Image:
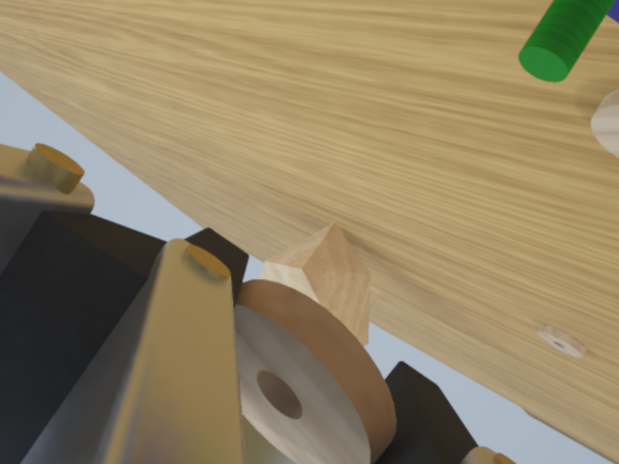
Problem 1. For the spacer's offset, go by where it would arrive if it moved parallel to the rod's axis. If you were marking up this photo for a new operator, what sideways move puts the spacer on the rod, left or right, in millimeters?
Right, 4.1 mm
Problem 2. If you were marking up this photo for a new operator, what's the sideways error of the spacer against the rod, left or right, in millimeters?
Left, 4.1 mm
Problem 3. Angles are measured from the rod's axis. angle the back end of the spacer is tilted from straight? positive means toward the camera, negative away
+29°
